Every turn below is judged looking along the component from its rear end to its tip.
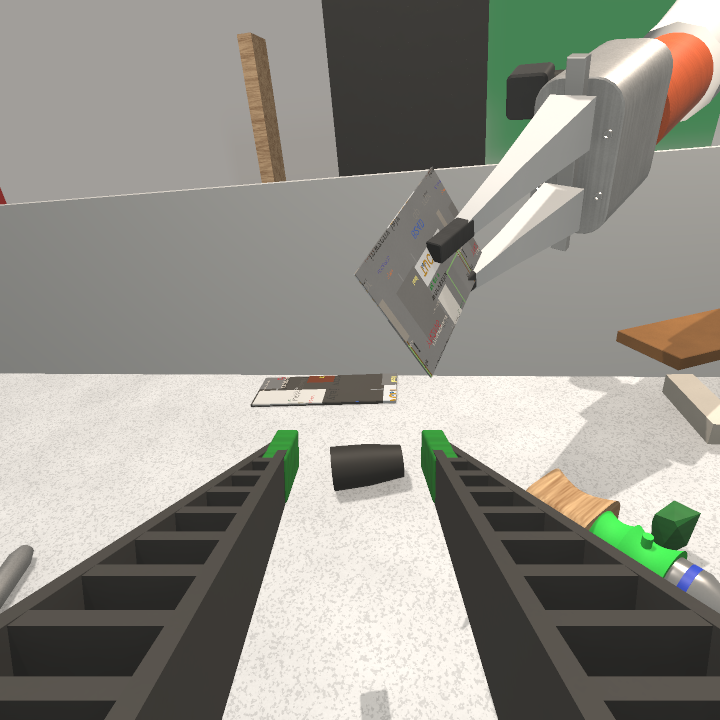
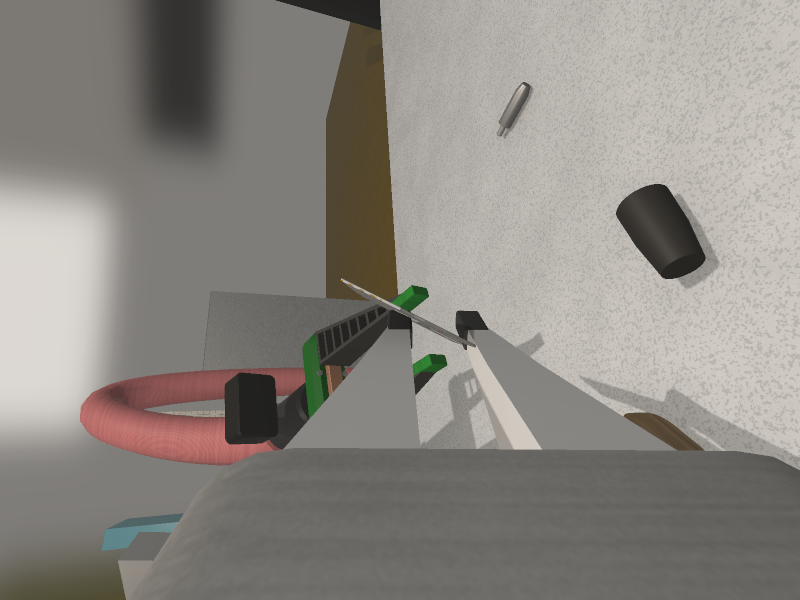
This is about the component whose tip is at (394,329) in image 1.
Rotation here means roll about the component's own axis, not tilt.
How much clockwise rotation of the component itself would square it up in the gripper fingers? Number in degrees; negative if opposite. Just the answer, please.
-26

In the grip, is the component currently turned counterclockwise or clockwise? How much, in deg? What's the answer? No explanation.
26° clockwise
